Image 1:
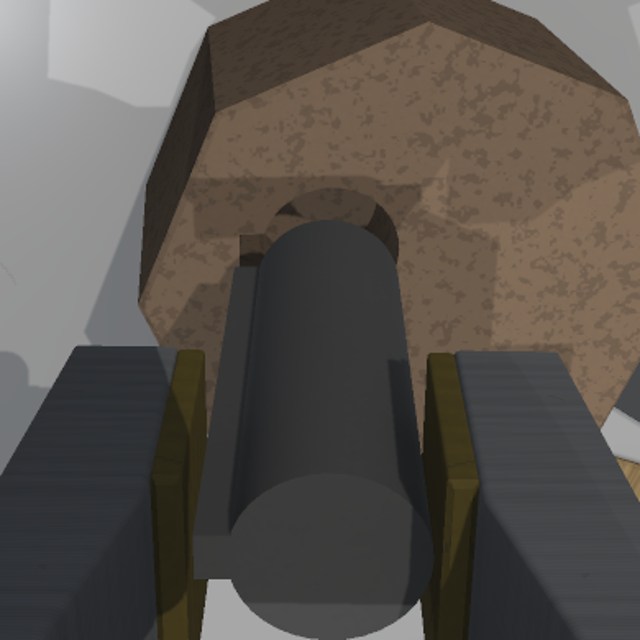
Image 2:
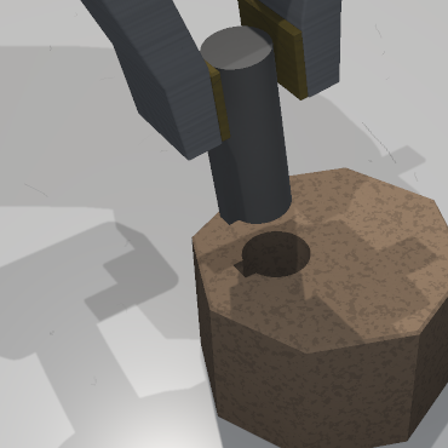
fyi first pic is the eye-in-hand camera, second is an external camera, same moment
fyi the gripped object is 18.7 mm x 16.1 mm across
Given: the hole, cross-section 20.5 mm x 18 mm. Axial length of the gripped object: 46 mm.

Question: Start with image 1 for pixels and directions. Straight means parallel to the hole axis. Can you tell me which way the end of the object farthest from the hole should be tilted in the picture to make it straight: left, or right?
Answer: Right
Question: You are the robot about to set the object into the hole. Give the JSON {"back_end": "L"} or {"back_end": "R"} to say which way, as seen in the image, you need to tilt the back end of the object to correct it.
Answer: {"back_end": "R"}
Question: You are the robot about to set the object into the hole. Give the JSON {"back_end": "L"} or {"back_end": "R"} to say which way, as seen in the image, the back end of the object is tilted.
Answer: {"back_end": "L"}
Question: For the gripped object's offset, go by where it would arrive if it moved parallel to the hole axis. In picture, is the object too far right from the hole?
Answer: No
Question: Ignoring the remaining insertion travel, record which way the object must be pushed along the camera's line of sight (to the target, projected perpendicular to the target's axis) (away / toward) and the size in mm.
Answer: Away, 4.2 mm
